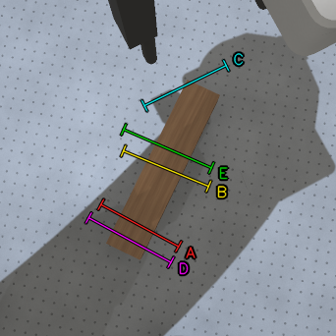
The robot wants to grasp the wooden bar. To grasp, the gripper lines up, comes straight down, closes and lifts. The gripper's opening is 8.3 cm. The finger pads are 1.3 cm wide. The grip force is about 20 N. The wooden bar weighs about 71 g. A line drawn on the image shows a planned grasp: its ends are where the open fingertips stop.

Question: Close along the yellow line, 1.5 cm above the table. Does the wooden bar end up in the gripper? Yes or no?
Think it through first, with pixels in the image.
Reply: Open fingertips: (123, 150) and (208, 186)
Way in: clear.
The fingers overlap it by 0.7 cm from their tips.
Width at the pads: 3.2 cm
Once gripped, the pads press on it head-on.
Weight: about 71 g
Center of mass: (164, 168), 0.1 cm horizontally from the middle of where it's gripped
The pads can hold that.
Answer: Yes
